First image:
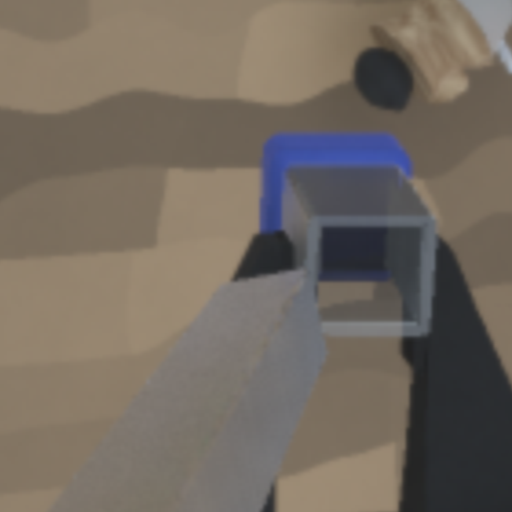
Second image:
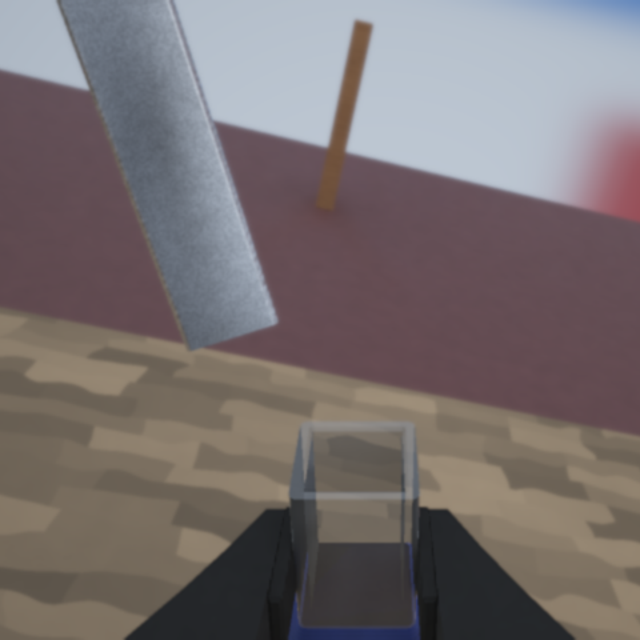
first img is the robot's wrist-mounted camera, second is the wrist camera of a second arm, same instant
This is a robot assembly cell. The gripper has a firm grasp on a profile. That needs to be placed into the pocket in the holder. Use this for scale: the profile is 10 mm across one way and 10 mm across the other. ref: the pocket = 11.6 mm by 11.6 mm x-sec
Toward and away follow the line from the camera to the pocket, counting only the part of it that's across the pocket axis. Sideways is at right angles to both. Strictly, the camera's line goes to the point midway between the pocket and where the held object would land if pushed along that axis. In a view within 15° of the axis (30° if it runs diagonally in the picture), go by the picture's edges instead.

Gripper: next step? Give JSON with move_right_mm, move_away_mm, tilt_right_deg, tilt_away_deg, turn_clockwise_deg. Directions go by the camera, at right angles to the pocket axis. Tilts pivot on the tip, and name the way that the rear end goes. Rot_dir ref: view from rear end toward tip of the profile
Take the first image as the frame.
{"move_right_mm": 11.8, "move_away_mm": 6.8, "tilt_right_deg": 10, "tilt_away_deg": 14, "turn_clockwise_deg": 15}
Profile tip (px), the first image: (272, 321)
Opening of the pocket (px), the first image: (369, 275)
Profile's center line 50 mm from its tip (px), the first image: (199, 448)
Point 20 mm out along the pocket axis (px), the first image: (403, 339)
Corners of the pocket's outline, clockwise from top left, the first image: (322, 228), (423, 228), (416, 322), (316, 322)
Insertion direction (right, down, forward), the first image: [0.01, -0.32, 0.95]
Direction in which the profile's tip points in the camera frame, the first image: [0.26, -0.17, 0.95]
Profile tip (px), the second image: (232, 325)
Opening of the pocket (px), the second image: (355, 457)
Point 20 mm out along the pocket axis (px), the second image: (352, 310)
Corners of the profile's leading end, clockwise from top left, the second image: (189, 327), (271, 301), (279, 323), (186, 352)
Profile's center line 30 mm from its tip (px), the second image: (135, 47)
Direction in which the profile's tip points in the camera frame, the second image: [0.25, 0.92, 0.30]
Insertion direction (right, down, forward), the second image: [0.00, 0.89, 0.45]
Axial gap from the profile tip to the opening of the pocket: 17.6 mm
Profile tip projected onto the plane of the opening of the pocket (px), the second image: (245, 451)
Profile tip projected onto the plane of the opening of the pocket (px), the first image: (252, 266)

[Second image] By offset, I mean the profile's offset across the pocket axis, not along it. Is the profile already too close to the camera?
No
